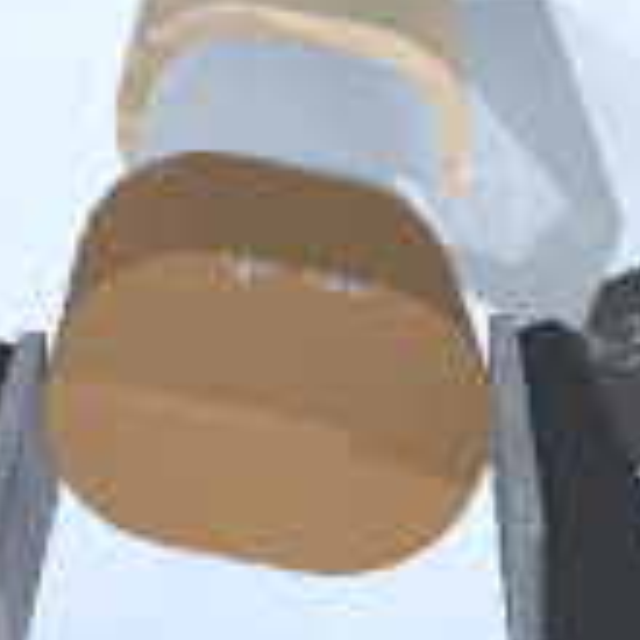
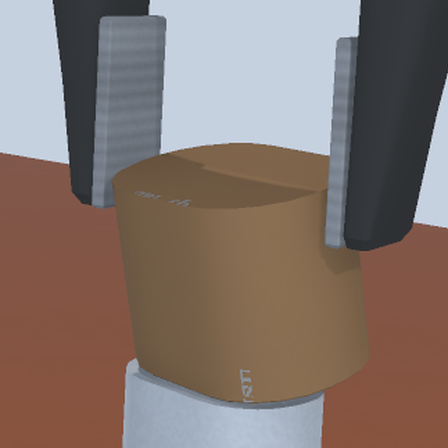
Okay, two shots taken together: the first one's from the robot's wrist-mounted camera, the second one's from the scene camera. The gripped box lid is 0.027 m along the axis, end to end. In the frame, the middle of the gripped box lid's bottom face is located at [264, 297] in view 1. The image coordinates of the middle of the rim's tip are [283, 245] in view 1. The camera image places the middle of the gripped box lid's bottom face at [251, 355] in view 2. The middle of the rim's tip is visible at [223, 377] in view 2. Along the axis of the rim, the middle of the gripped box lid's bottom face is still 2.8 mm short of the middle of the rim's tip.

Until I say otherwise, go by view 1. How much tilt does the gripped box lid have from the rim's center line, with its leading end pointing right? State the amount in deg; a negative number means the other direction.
-3
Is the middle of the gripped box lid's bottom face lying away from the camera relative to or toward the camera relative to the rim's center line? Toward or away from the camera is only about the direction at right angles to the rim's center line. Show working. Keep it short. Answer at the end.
View 1: leading end at [264, 297], rim at [283, 245]
View 2: leading end at [251, 355], rim at [223, 377]
Let g be the gap along the axis, d the offset away from view 1's camera, and s the offset to the right in view 1
s ≈ -1.4 mm
In view 1 it looks 4.9 mm out along the axis: 0.51 g + 0.86 d + 0.01 s = 4.9
In view 2 it looks 3.3 mm out along the axis: 0.96 g + 0.21 d + 0.18 s = 3.3
Solving: g = 2.8 mm, d = 4.0 mm
Answer: Away
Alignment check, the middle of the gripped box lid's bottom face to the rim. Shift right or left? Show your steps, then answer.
Leading end at [264, 297], rim at [283, 245]
Gap along the axis ≈ 2.8 mm
Pushed straight on, it lands at [265, 281]
Its miss has a component of 15.5 px left
Scale that way ≈ 10.7 px/mm
Offset = 15.5 / 10.7 = 1.4 mm
Answer: Right
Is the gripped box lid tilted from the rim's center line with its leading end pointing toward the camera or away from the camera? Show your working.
If it were straight, the gripped box lid would be seen about 33° from end-on
It's seen about 21° from end-on
Its tail end leans 33 - 21 = 12° toward the camera, so its leading end points away from the camera
Answer: Away
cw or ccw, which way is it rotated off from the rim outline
cw
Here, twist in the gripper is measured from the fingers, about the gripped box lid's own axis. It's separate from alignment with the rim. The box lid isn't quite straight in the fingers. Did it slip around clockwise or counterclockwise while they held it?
It slipped around clockwise, 17 degrees.
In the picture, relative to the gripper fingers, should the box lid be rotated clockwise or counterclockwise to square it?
It should be rotated counterclockwise.
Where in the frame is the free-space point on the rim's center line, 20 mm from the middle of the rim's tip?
[275, 369]
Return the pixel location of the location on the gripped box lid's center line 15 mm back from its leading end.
[267, 361]
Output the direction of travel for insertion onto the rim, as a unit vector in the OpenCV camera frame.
[0.01, -0.55, 0.84]
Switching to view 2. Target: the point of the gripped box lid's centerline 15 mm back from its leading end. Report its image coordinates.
[239, 254]
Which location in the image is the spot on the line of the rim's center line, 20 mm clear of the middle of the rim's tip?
[231, 236]
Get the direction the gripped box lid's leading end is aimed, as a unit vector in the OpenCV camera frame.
[0.11, 0.97, 0.22]
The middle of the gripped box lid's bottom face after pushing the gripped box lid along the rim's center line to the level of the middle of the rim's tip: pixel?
[250, 374]
